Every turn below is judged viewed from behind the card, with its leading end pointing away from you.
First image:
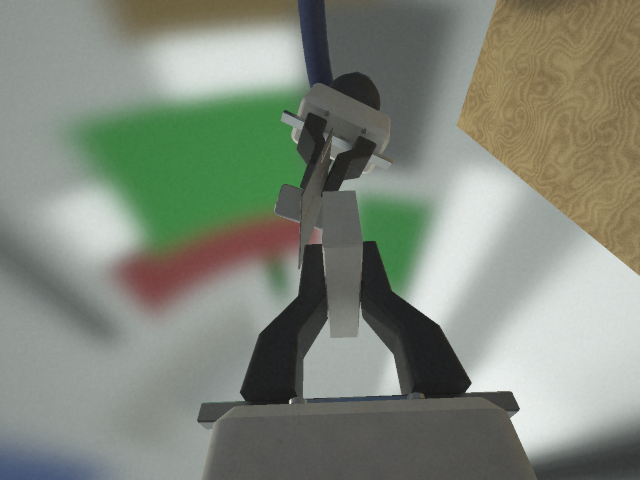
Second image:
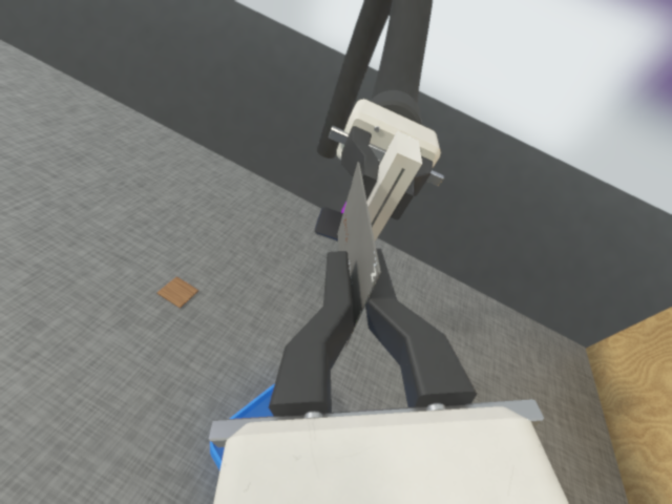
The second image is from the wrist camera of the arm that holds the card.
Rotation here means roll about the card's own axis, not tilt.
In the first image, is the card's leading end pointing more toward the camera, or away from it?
toward
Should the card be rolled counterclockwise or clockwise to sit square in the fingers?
counterclockwise
